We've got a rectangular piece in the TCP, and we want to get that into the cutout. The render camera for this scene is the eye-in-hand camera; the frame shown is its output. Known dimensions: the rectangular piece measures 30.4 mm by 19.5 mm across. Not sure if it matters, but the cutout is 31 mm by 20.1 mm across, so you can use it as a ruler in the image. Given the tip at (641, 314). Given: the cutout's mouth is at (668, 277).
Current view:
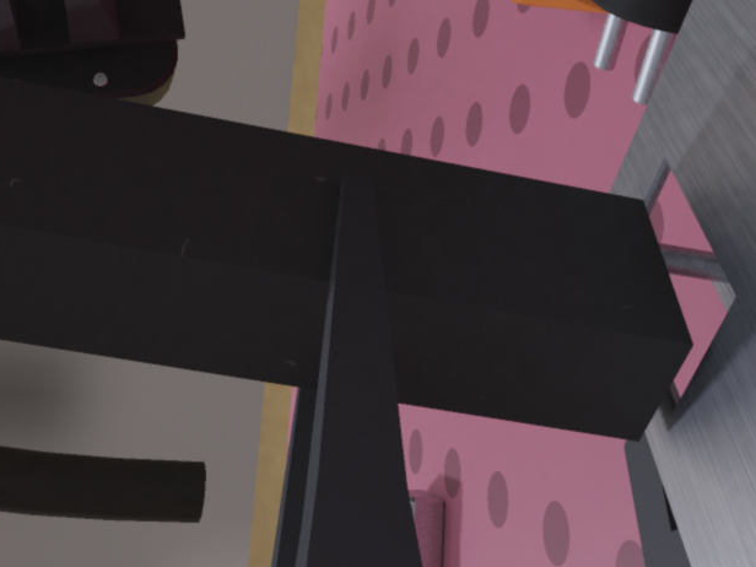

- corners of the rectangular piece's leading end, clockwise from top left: (643, 199), (693, 345), (638, 441), (599, 291)
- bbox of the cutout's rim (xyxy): [617, 161, 732, 406]
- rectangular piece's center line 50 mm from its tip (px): (307, 255)
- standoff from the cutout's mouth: 2.2 mm
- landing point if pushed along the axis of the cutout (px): (655, 317)

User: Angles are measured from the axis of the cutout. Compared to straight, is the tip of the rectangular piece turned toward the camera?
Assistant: Yes

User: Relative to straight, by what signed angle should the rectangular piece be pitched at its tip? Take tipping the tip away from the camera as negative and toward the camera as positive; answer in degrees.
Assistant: -2°

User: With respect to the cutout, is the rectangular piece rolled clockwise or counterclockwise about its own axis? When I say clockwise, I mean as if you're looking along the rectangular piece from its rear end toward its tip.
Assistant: clockwise

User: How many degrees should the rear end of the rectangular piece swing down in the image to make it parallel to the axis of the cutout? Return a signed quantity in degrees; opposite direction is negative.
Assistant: 1

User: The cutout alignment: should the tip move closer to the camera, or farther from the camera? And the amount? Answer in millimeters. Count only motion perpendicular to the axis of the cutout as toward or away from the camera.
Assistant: closer, 2.6 mm
